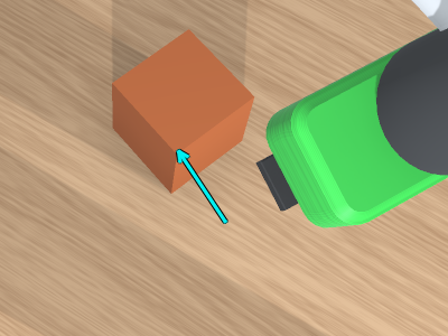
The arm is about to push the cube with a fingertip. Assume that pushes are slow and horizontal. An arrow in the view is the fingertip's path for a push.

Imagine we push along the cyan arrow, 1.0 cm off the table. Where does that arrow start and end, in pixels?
From (225, 221) to (178, 151)

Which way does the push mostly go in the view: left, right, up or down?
up

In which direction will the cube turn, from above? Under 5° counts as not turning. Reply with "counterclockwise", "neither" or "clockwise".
clockwise
